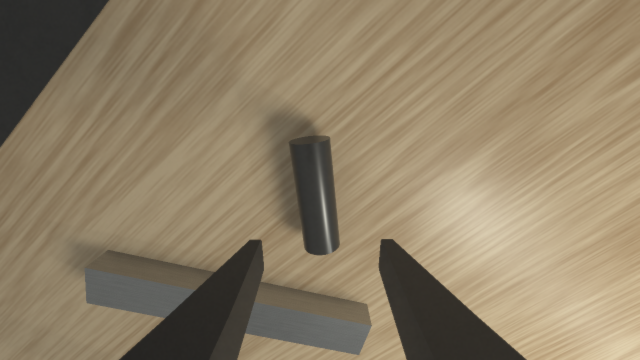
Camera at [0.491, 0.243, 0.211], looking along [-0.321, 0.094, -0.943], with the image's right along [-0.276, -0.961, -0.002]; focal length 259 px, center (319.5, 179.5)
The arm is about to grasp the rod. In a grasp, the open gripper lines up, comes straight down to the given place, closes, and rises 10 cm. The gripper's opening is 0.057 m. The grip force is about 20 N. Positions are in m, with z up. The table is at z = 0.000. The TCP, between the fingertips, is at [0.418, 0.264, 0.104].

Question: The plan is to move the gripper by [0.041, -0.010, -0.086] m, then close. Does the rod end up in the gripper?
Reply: Yes

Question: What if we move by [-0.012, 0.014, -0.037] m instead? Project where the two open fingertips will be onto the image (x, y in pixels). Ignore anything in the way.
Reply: [261, 239] and [350, 238]

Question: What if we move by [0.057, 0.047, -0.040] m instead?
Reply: [167, 151] and [265, 151]

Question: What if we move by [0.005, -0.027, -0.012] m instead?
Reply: [314, 219] and [424, 219]

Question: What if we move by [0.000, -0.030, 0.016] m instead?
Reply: [322, 259] and [458, 259]

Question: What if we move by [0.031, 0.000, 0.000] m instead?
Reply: [239, 197] and [365, 196]

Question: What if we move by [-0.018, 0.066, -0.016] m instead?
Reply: [173, 288] and [269, 288]

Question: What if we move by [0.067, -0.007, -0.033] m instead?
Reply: [244, 108] and [353, 108]
